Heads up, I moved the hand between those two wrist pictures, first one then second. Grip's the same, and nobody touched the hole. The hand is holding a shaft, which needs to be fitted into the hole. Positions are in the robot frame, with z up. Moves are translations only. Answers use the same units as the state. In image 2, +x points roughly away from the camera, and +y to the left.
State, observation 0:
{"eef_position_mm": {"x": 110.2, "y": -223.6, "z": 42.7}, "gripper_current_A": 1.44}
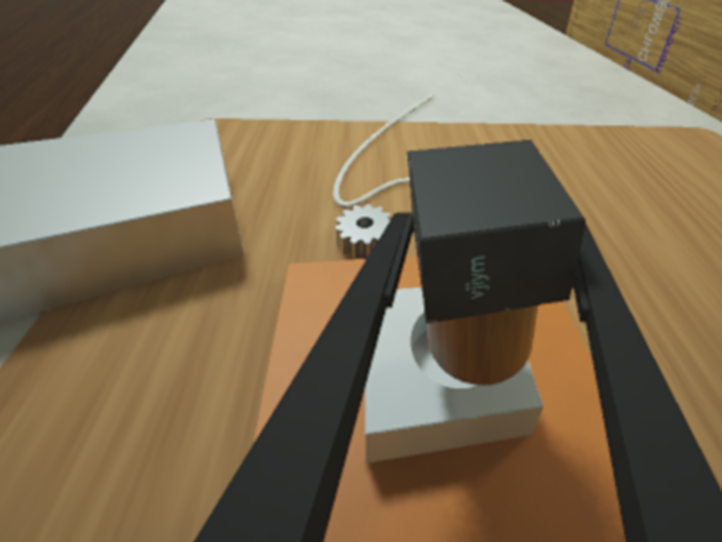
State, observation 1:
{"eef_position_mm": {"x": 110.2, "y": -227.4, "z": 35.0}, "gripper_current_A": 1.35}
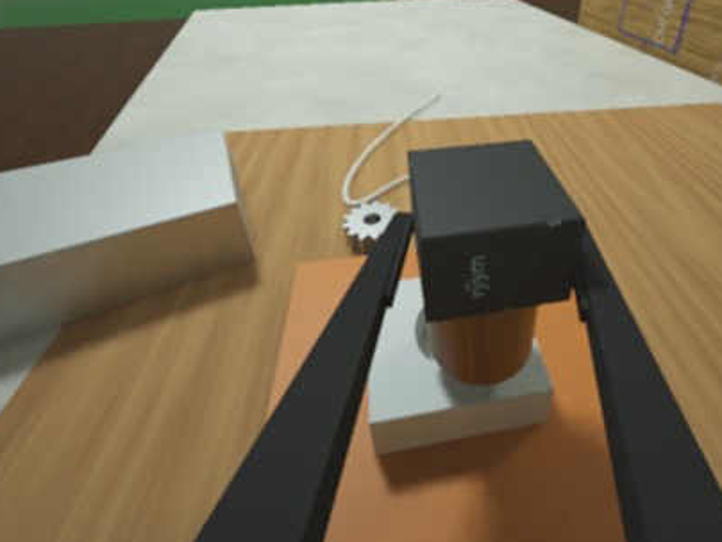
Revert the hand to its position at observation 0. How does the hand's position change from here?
{"x": 0.0, "y": 3.8, "z": 7.7}
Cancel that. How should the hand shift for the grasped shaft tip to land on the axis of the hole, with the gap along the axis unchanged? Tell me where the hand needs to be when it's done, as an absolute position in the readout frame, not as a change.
{"x": 118.3, "y": -221.8, "z": 35.0}
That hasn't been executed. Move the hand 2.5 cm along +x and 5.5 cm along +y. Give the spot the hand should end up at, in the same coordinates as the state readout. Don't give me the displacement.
{"x": 135.2, "y": -172.4, "z": 35.0}
